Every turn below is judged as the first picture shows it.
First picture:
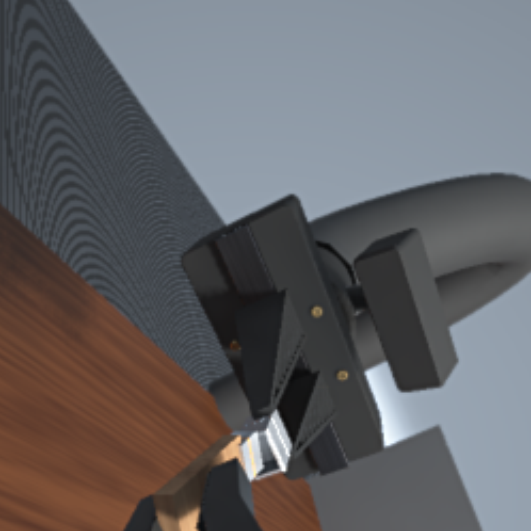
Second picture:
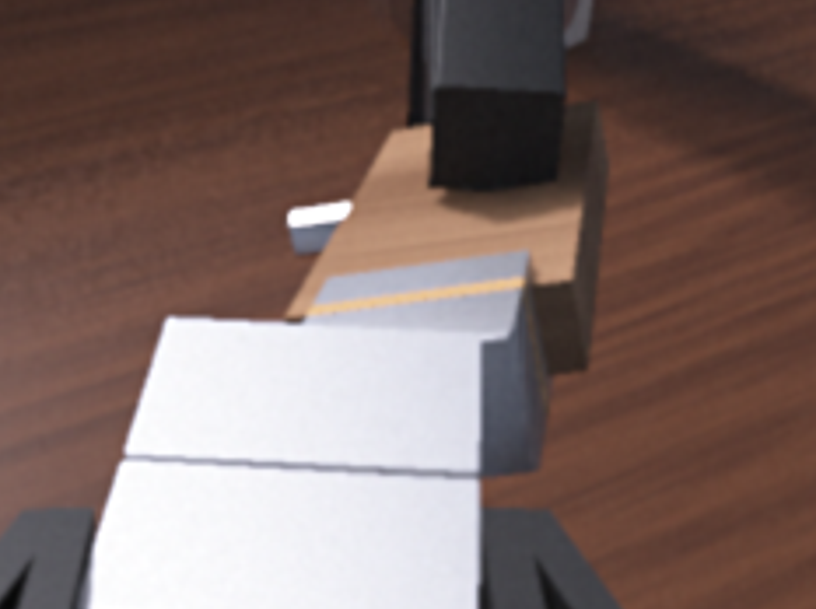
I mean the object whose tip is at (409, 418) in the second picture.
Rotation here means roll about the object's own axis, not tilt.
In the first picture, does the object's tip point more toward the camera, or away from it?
away
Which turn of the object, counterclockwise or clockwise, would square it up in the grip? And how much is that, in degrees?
17° counterclockwise
